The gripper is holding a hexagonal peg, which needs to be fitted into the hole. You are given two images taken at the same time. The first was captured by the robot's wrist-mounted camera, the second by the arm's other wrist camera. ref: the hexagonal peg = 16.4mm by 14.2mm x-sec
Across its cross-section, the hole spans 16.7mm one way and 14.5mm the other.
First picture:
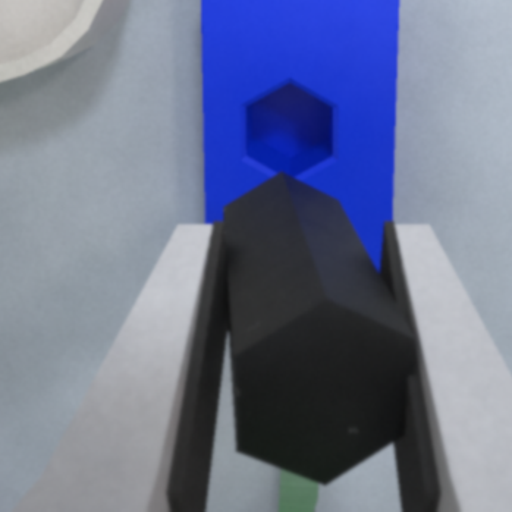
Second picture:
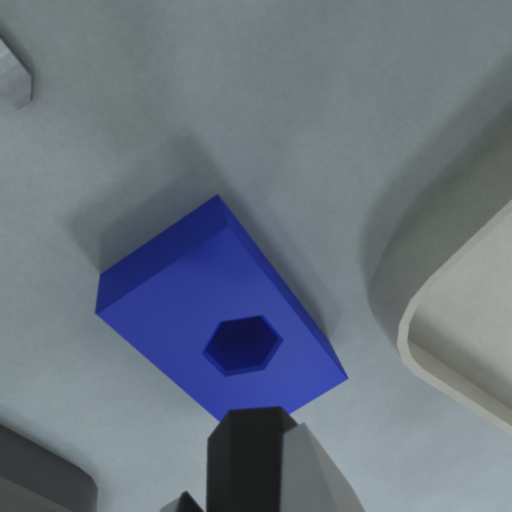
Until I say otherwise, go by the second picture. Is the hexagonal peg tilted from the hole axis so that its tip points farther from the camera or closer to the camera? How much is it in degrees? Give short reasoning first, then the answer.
Tip at (256, 435)
10 mm back along its center line: (260, 493)
If it were straight, that would be at (270, 489)
The difference has a component of 1.6 px farther from the camera
At about 3.9 px/mm, that's 1.6 / 3.9 = 0.4 mm
Its back end leans asin(0.4 / 10) = 2° that way, so its tip points closer to the camera
So: 2° closer
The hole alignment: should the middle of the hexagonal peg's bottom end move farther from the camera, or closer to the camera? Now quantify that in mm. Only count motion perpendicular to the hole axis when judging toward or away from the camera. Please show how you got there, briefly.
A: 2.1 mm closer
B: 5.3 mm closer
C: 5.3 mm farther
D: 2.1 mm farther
The second picture: tip at (256, 435), hole at (243, 346)
The first picture: tip at (281, 234), hole at (289, 133)
Let g be the gap along the axis, d the offset away from the second picture's camera, and s the offset to the right in the second picture
s ≈ -1.8 mm
In the second picture it looks 14.6 mm out along the axis: 0.68 g + 0.74 d + 0.01 s = 14.6
In the first picture it looks 12.5 mm out along the axis: 0.26 g - 0.92 d - 0.29 s = 12.5
Solving: g = 27.3 mm, d = -5.3 mm
So: C
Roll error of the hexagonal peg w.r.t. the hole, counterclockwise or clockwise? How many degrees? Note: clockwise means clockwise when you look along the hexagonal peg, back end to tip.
0°
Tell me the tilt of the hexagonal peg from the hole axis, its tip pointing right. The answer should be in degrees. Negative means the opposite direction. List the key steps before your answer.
Tip at (256, 435)
10 mm back along its center line: (260, 493)
If it were straight, that would be at (270, 489)
The difference has a component of 10.1 px left
At about 6.72 px/mm, that's 10.1 / 6.72 = 1.5 mm
Its back end leans asin(1.5 / 10) = 9° that way, so its tip points right
So: +9
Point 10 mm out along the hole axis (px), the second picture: (252, 379)
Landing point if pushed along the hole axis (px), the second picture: (230, 331)
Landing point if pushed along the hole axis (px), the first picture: (287, 165)
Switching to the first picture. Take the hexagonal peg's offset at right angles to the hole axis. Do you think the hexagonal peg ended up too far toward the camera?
No
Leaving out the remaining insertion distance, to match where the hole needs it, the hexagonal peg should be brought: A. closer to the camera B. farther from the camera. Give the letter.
A
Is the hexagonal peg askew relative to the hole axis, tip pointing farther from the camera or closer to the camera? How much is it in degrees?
0°
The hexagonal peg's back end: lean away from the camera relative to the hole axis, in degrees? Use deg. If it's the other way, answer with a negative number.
0
